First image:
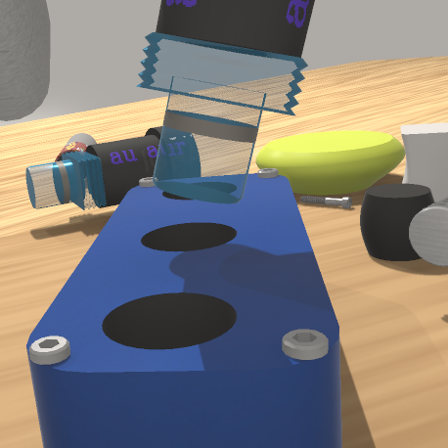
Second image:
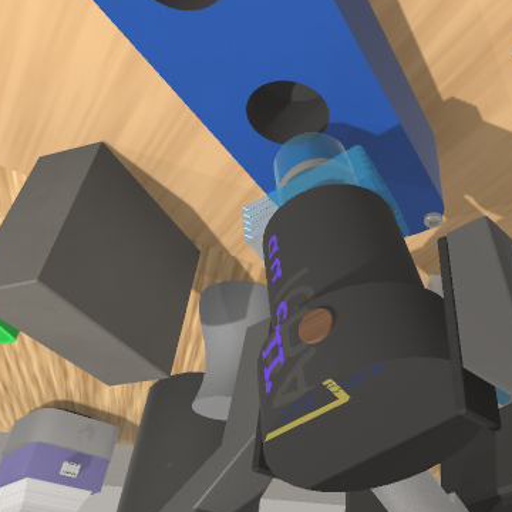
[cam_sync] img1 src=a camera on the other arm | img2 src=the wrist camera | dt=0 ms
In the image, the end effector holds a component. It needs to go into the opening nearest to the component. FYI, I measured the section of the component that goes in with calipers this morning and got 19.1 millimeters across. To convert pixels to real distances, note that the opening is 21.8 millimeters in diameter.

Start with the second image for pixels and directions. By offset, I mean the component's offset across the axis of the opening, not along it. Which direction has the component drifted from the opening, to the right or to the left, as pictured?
It has drifted to the right.
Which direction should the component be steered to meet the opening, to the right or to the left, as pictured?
It should be steered to the left.
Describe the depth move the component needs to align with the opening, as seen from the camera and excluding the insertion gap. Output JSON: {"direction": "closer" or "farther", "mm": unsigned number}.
{"direction": "closer", "mm": 4.7}
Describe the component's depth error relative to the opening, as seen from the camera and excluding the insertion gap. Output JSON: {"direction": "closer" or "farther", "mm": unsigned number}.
{"direction": "farther", "mm": 4.7}
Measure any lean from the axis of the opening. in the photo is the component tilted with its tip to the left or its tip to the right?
left
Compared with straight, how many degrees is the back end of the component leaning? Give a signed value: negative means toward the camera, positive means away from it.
-13°
